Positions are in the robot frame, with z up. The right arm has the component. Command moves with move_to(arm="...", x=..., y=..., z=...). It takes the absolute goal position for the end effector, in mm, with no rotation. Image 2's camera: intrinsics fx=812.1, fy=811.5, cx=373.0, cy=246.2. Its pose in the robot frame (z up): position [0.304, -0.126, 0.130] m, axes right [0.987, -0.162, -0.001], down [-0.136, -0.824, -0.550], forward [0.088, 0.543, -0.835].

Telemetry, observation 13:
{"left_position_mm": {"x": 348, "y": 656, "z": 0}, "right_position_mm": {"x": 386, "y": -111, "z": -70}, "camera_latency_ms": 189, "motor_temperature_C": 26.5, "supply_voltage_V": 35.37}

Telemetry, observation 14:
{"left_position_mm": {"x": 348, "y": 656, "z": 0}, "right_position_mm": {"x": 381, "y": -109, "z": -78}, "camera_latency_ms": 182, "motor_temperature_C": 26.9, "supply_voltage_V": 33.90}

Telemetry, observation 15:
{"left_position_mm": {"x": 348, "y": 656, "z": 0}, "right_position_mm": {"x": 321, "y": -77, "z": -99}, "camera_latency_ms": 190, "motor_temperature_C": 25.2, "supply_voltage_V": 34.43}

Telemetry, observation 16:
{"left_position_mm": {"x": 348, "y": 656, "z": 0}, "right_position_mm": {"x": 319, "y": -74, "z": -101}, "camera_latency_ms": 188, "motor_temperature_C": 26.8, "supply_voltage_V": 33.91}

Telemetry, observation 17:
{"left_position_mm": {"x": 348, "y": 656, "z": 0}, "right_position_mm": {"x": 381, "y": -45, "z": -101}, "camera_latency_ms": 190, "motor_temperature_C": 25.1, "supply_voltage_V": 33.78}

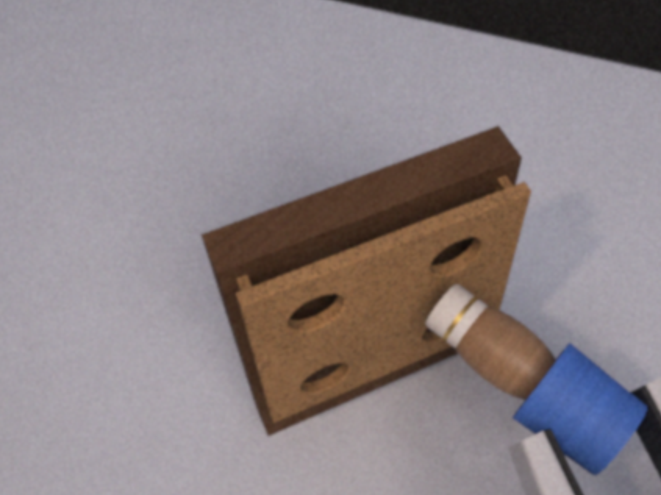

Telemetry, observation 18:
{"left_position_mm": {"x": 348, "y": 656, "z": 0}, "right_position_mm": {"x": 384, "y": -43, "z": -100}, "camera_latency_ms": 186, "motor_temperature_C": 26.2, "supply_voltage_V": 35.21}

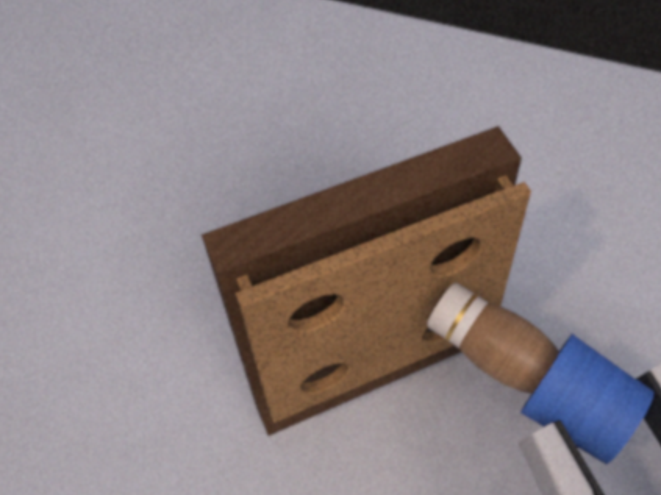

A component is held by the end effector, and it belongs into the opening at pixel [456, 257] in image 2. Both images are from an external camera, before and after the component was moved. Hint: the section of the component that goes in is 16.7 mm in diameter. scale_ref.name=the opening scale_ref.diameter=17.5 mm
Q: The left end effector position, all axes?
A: {"x": 348, "y": 656, "z": 0}
